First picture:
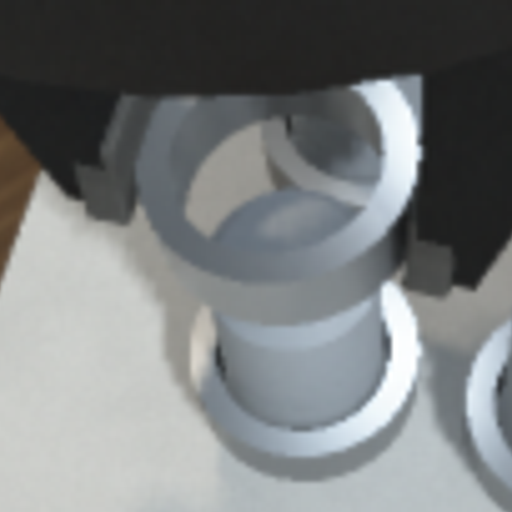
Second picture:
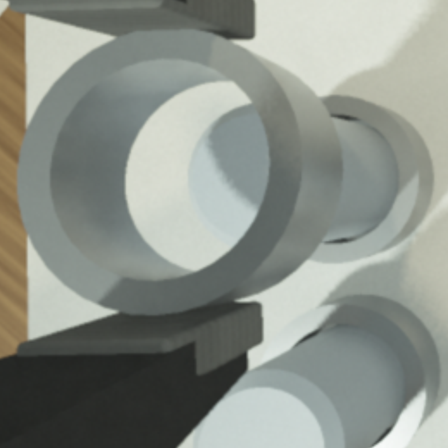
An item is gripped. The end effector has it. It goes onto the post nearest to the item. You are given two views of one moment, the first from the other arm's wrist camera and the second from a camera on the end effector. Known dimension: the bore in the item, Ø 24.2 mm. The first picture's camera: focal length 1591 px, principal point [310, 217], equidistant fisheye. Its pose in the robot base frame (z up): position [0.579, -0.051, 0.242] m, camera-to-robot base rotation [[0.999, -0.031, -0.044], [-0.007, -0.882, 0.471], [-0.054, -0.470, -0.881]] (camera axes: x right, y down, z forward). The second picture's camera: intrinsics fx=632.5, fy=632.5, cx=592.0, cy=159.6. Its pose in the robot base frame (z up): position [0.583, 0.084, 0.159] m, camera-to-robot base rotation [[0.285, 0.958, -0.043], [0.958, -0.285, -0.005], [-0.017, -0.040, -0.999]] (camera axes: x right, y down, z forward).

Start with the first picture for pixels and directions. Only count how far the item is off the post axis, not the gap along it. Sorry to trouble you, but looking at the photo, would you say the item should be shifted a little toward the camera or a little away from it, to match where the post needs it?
toward
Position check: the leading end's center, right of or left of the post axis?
right
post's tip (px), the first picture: [290, 260]
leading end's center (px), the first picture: [288, 204]
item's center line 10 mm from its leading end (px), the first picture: [276, 160]
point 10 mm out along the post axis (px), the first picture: [285, 221]
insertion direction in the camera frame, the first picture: [0.05, 0.47, 0.88]
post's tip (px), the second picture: [254, 177]
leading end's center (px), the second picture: [220, 175]
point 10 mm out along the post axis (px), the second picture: [211, 176]
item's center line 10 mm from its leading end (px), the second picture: [165, 168]
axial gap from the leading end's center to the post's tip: 11 mm
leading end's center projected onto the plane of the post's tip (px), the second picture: [266, 176]
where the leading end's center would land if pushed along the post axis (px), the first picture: [294, 247]
